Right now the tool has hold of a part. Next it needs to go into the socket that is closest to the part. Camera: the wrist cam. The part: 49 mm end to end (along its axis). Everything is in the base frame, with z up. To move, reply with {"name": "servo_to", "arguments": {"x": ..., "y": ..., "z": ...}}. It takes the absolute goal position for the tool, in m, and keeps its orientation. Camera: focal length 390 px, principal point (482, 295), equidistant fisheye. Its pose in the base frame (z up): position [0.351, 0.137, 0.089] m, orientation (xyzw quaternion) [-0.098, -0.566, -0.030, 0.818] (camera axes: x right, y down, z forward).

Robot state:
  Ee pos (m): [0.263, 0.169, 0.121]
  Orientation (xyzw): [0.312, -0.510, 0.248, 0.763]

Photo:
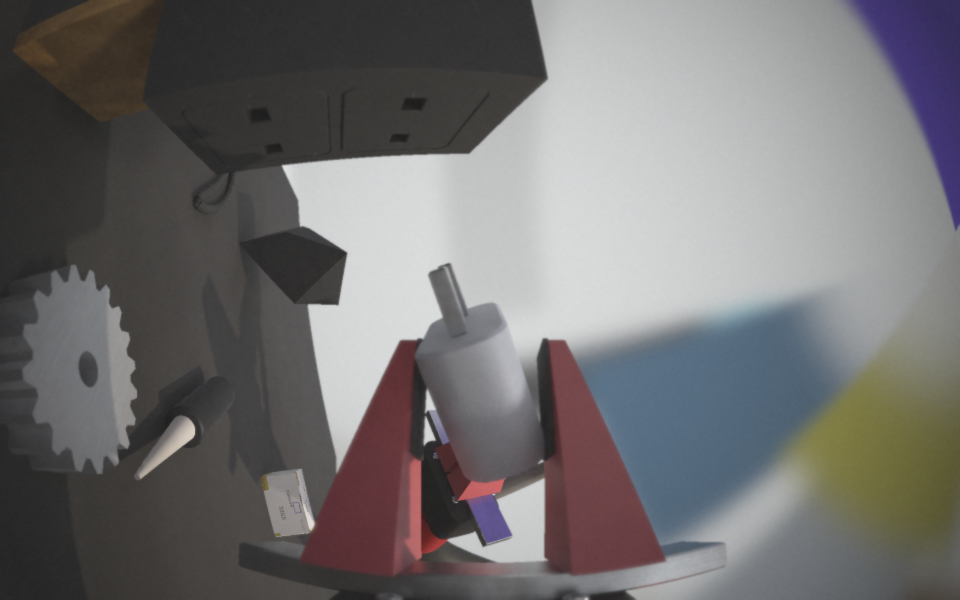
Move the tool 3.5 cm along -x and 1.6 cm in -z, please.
{"name": "servo_to", "arguments": {"x": 0.228, "y": 0.169, "z": 0.105}}
